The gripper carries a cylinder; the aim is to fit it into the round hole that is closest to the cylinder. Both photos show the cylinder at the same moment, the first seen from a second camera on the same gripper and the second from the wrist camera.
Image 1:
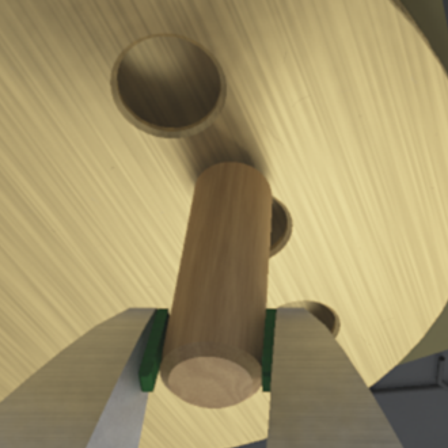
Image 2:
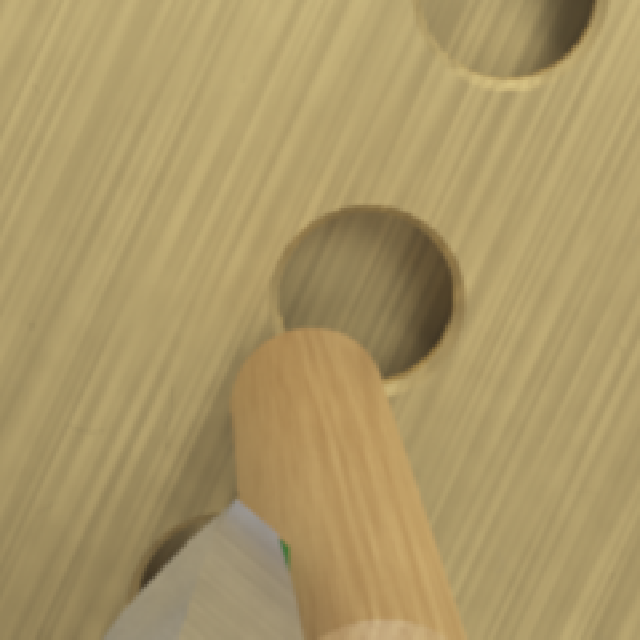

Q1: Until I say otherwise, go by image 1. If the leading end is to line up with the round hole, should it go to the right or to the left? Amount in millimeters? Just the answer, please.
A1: Right, 1.8 mm
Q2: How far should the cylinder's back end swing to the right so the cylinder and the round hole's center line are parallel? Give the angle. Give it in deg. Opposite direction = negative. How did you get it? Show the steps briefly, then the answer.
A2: Leading end at [233, 190]
50 mm back along its center line: [212, 372]
If it were straight, that would be at [248, 369]
The difference has a component of 36.9 px to the left
At about 6.18 px/mm, that's 36.9 / 6.18 = 6.0 mm
Its back end leans asin(6.0 / 50) = 7° that way, so its leading end points to the right
=> +7
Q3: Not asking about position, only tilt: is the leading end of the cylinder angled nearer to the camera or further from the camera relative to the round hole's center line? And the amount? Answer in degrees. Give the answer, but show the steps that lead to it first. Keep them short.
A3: Leading end at [233, 190]
50 mm back along its center line: [212, 372]
If it were straight, that would be at [248, 369]
The difference has a component of 0.5 px further from the camera
At about 3.92 px/mm, that's 0.5 / 3.92 = 0.1 mm
Its back end leans asin(0.1 / 50) = 0° that way
=> 0°
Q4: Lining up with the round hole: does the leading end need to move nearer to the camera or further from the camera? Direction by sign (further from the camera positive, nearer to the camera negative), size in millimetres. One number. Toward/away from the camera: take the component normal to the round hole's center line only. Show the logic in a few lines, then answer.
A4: Image 1: leading end at [233, 190], round hole at [245, 228]
Image 2: leading end at [306, 393], round hole at [367, 302]
Let g be the gap along the axis, d the offset away from image 1's camera, and s the offset to the right in image 1
s ≈ -1.8 mm
In image 1 it looks -8.6 mm out along the axis: 0.63 g + 0.78 d + 0.01 s = -8.6
In image 2 it looks 8.4 mm out along the axis: 0.33 g - 0.57 d - 0.75 s = 8.4
Solving: g = 1.0 mm, d = -11.8 mm
=> +11.8
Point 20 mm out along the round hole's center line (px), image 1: [251, 289]
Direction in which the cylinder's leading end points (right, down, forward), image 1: [0.00, -0.68, 0.73]
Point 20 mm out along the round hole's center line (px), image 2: [379, 372]
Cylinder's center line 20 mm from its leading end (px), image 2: [326, 493]
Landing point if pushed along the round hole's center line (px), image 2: [306, 389]
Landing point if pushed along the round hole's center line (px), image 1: [233, 187]
